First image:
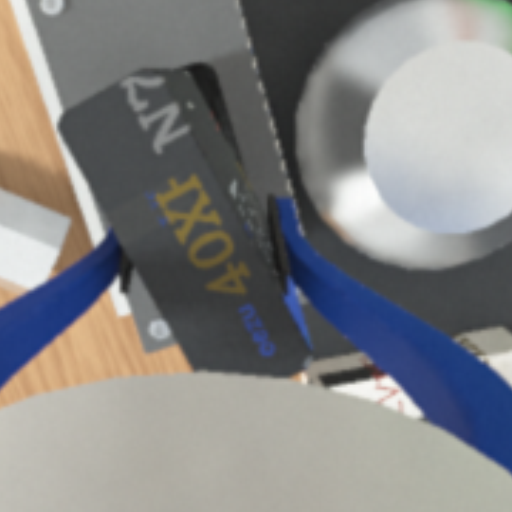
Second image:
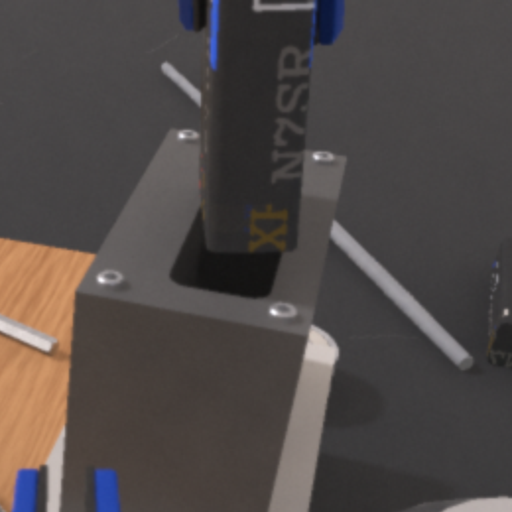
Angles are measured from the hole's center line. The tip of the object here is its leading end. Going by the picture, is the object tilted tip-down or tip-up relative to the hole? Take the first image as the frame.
tip-down

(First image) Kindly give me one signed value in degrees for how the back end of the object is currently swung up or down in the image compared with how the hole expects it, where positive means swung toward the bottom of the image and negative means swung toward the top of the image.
-3.6°

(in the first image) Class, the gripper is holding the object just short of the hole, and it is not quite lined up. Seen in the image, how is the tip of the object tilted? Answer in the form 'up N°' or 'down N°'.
down 3.6°

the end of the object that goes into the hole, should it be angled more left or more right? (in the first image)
left

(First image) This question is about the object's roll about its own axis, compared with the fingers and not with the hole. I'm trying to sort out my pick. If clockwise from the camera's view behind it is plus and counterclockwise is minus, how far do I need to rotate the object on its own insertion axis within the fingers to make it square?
29.2°

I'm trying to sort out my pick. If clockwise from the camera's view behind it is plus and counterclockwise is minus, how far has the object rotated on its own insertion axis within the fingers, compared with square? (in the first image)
-29.2°

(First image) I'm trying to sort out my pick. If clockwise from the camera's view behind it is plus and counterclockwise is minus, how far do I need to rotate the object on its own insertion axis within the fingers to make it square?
29.2°

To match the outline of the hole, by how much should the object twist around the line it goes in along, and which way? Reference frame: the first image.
Clockwise, 11.8°.

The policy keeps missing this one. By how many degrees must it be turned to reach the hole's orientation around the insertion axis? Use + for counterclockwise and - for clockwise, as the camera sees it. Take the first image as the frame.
-11.8°

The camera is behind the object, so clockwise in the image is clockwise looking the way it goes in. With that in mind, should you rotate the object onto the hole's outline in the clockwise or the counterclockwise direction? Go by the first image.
Rotate it in the clockwise direction.
